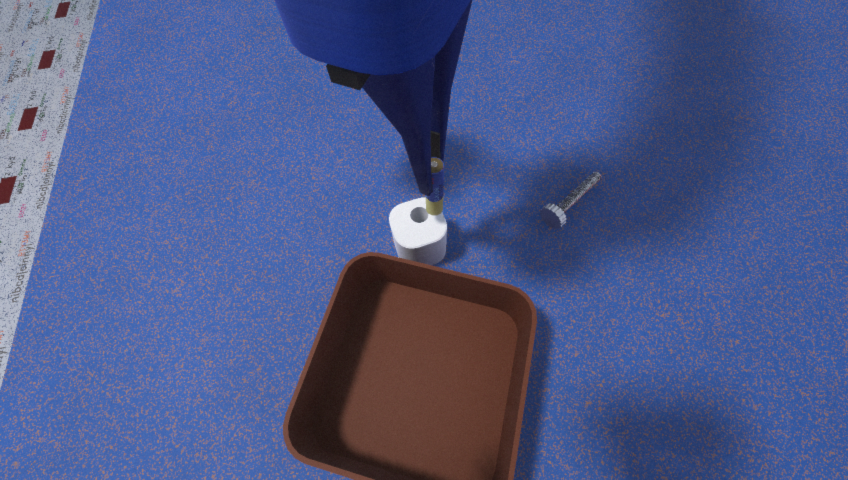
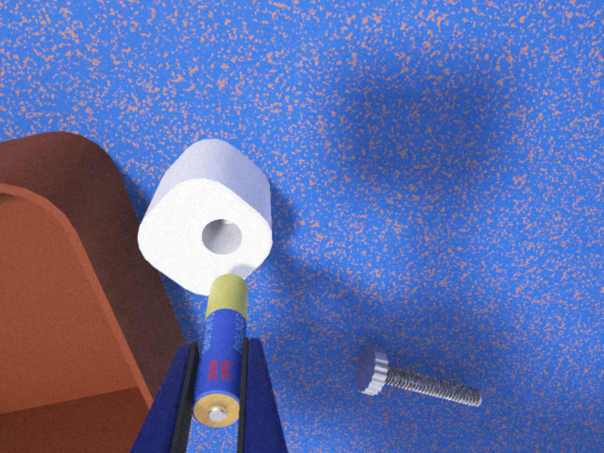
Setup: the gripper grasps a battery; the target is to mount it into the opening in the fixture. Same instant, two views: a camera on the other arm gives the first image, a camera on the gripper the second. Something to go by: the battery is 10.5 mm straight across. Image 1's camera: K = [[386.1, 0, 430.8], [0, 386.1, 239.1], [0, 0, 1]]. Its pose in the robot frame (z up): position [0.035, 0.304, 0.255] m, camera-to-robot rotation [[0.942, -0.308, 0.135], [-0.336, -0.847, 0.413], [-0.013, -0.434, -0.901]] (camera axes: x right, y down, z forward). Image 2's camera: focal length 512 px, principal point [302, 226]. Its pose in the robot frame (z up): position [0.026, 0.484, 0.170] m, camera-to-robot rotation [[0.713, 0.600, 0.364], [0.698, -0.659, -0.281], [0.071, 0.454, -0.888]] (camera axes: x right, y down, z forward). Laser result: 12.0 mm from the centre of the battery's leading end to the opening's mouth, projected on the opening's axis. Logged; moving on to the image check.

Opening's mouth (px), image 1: [419, 214]
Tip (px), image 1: [434, 208]
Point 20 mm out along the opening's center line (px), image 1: [417, 198]
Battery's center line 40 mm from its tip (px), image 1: [434, 169]
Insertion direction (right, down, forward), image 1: [0.01, 0.43, 0.90]
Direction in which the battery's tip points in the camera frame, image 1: [0.01, 0.43, 0.90]
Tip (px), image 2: [229, 288]
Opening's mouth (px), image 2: [222, 237]
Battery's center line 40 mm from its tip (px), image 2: [218, 396]
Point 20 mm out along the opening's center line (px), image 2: [216, 274]
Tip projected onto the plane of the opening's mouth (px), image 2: [231, 266]
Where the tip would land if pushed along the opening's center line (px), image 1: [434, 218]

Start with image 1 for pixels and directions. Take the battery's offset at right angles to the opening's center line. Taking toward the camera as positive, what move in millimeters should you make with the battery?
-2.9 mm

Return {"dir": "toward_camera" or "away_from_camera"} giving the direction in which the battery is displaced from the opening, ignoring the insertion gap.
{"dir": "toward_camera"}

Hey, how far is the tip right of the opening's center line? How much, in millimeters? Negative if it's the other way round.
9.8

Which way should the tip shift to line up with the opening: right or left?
Left

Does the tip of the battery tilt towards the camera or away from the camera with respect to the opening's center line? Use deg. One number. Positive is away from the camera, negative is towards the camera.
0.0

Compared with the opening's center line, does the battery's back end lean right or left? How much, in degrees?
0.0°
